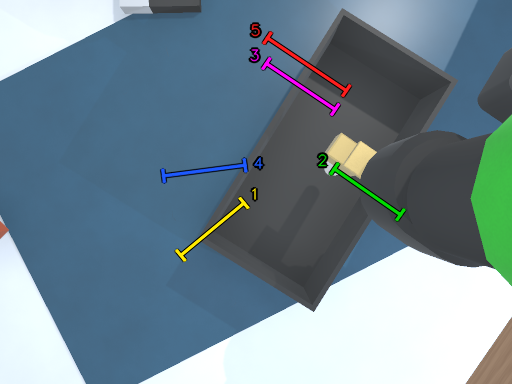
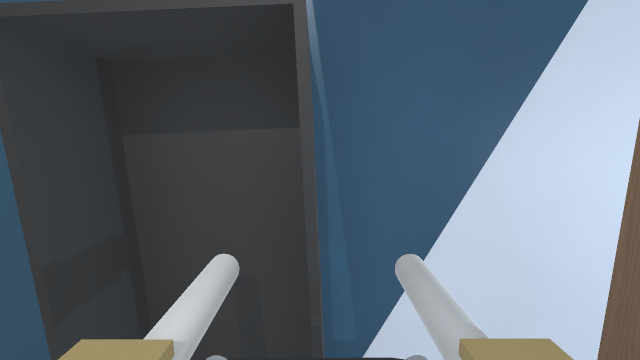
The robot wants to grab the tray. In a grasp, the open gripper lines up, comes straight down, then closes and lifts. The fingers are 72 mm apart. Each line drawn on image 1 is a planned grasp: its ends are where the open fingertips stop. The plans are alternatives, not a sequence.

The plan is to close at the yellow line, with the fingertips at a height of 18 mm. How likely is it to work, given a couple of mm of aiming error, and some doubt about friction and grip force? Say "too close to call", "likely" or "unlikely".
likely

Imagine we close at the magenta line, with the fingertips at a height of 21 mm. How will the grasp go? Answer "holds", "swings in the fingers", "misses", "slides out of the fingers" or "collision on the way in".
holds

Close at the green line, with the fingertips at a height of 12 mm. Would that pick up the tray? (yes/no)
yes
